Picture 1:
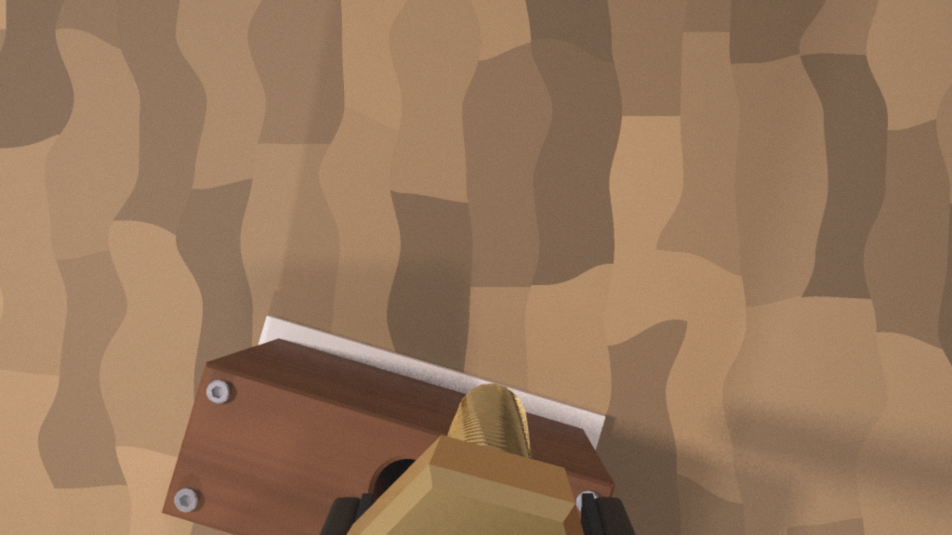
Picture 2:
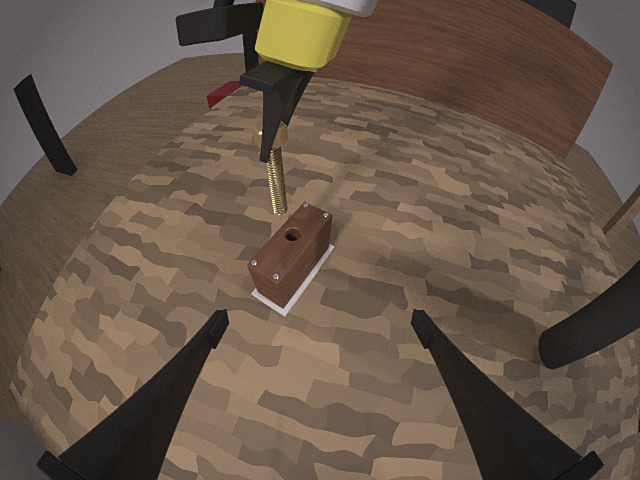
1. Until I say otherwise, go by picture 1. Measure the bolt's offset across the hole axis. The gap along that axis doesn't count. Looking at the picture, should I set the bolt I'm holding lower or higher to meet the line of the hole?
lower
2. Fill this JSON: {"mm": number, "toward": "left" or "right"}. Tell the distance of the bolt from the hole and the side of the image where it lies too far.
{"mm": 20, "toward": "right"}
